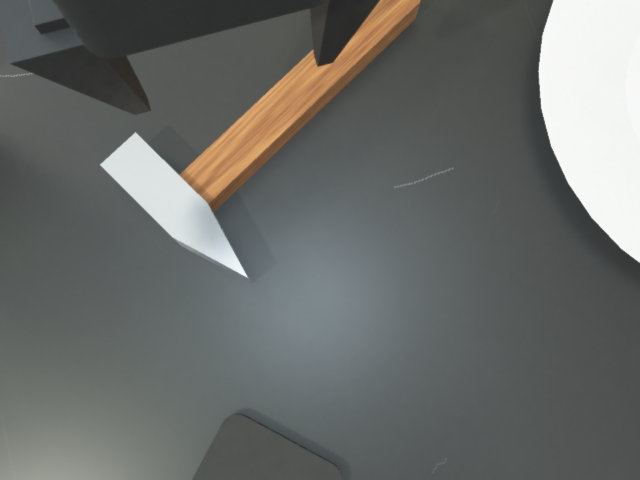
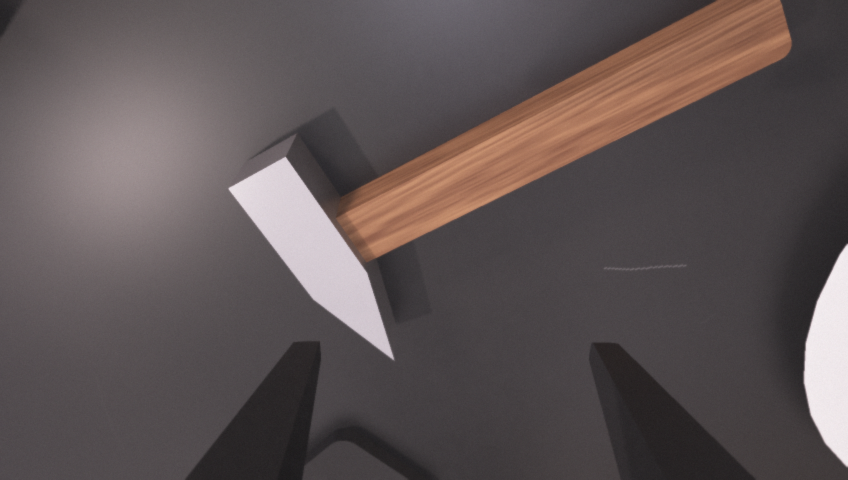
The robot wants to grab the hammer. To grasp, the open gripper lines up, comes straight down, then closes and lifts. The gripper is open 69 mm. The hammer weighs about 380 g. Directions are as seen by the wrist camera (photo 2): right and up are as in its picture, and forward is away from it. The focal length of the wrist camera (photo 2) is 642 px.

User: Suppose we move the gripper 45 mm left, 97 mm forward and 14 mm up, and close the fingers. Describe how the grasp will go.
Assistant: It's held firmly, and lifts cleanly.

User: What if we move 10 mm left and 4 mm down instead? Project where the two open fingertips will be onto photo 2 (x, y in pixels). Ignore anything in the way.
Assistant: [282, 362] and [551, 363]

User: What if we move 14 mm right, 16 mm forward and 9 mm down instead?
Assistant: [378, 371] and [623, 372]

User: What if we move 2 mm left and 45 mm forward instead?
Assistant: [336, 325] and [548, 326]
